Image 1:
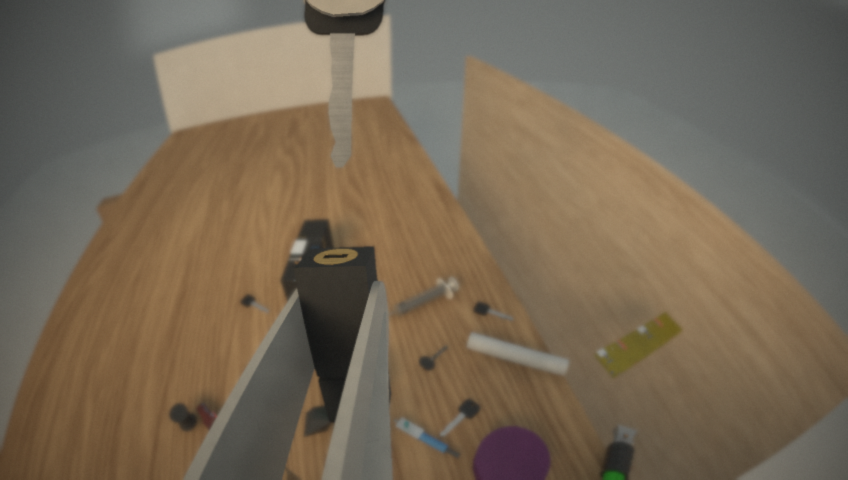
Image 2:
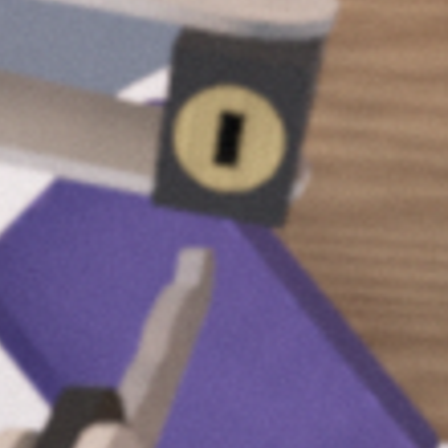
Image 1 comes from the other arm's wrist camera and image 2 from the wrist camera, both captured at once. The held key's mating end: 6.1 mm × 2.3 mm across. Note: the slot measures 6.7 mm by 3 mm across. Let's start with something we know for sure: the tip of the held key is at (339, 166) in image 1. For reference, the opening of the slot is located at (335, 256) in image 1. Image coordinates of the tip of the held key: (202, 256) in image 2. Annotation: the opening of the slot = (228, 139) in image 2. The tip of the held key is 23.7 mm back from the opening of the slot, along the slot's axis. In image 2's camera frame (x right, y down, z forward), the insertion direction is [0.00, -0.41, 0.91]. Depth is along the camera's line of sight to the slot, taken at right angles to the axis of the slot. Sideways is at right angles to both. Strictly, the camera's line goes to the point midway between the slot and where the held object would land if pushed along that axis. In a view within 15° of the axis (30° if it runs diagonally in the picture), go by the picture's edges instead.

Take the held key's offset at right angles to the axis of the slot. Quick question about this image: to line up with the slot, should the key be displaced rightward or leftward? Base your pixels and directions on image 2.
It should be displaced leftward.
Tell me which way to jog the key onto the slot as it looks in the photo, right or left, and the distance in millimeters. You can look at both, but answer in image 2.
Left, 1 millimeter
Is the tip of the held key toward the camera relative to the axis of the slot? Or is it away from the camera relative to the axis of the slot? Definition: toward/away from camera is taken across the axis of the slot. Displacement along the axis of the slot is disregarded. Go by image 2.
away
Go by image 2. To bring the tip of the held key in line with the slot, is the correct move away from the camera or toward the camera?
toward
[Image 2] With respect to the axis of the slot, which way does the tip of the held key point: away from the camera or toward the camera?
toward
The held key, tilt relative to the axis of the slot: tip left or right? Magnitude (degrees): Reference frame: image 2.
right, 2°
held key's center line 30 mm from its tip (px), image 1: (341, 49)
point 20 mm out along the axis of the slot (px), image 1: (327, 182)
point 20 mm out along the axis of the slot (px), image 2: (202, 209)
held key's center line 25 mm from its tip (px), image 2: (142, 402)
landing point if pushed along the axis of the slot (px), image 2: (232, 168)
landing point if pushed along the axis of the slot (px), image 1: (348, 254)
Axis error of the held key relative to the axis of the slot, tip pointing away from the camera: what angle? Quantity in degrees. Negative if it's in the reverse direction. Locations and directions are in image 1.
+4
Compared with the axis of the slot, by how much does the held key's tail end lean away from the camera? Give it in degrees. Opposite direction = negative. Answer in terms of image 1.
-4
